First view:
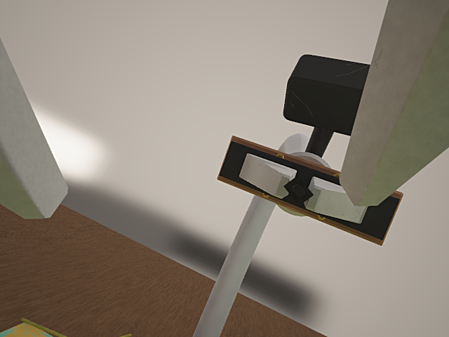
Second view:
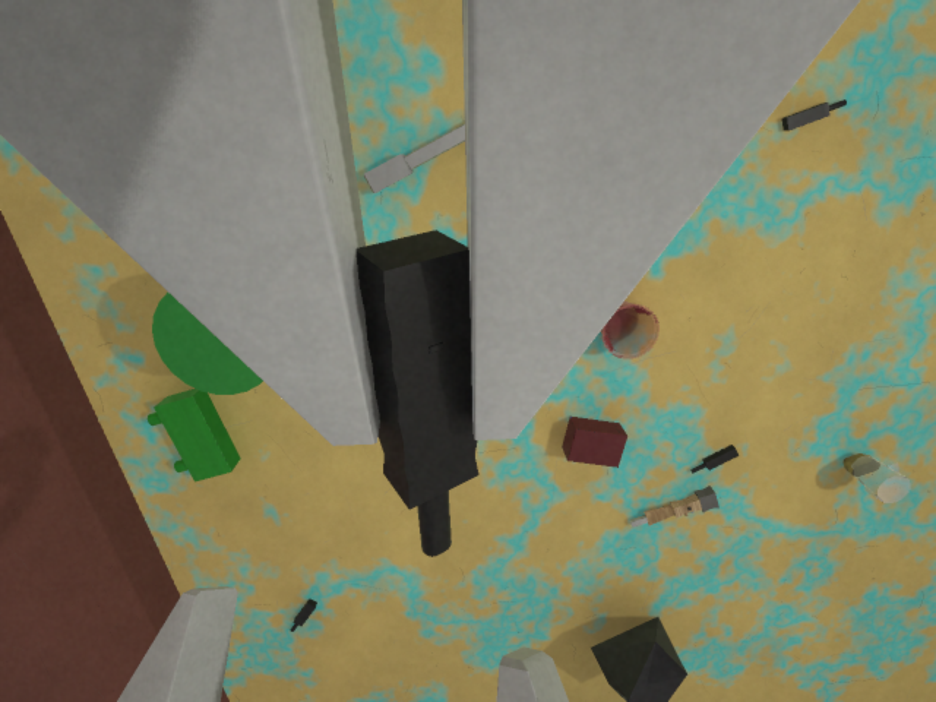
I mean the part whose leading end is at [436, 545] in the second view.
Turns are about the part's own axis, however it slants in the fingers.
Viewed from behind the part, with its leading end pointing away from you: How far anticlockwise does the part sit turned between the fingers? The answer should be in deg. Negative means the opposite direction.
31
